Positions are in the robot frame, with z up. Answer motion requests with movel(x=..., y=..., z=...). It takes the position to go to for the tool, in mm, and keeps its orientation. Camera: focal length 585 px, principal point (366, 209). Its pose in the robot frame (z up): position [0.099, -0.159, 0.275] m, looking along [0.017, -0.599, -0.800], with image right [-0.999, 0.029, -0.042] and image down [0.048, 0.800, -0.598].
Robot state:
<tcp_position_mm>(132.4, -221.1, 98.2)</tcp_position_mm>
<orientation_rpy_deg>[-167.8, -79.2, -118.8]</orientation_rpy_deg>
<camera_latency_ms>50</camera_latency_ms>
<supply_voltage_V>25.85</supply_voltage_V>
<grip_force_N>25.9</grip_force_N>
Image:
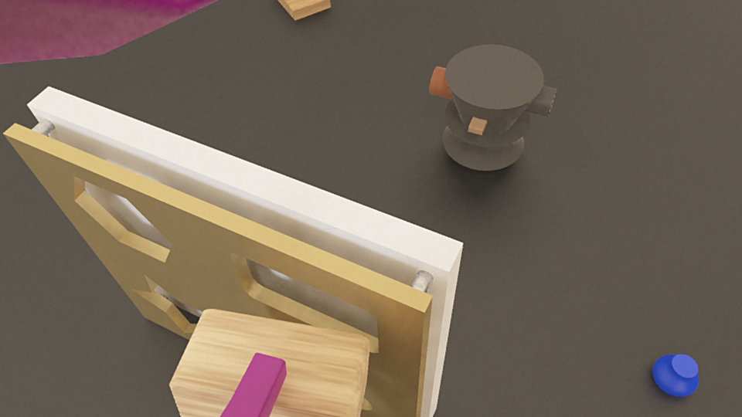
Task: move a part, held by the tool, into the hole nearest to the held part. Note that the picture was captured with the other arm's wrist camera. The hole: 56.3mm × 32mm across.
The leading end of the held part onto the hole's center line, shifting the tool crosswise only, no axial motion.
movel(x=134.9, y=-222.4, z=98.4)
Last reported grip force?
25.9 N
